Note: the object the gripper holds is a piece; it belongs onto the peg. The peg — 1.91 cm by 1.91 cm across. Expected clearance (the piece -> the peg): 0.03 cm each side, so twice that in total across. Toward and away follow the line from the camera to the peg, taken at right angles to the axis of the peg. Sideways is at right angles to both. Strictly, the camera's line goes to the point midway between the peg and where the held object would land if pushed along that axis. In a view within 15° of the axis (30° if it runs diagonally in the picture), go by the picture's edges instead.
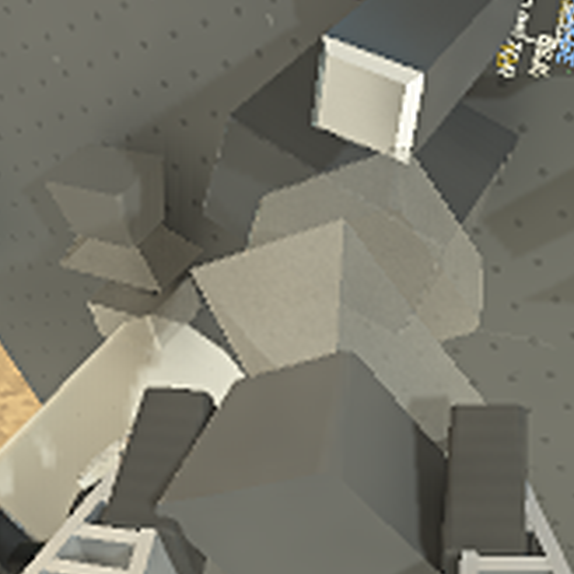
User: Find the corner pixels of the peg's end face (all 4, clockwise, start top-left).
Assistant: [326, 53], [406, 84], [393, 156], [317, 125]
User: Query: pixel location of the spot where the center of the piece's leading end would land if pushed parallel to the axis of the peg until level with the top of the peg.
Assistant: [415, 177]
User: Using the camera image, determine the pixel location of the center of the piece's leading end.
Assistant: [372, 231]
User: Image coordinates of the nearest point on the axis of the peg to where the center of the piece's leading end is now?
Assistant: [312, 155]
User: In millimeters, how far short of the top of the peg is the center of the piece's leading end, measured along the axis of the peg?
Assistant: 17.4 mm
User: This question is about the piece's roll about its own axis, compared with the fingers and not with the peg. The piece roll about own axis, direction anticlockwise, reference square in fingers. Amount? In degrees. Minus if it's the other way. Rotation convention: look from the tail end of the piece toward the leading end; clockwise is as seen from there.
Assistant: +25
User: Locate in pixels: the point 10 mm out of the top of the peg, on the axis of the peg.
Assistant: [333, 133]
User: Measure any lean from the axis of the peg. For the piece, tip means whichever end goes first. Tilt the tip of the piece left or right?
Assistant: Right
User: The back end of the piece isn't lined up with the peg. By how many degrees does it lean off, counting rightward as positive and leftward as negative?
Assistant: +18°
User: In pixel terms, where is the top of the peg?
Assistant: [360, 106]
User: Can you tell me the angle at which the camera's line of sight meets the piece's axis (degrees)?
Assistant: 42 degrees
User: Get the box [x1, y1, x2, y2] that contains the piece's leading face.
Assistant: [256, 142, 486, 308]
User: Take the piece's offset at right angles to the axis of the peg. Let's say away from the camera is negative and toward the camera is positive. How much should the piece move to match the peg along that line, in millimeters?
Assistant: +3.9 mm
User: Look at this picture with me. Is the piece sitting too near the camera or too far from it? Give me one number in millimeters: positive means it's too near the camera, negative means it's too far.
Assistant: -3.9 mm
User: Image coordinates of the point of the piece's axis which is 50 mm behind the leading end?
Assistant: [332, 489]
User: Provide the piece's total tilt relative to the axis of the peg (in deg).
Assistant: 20 degrees
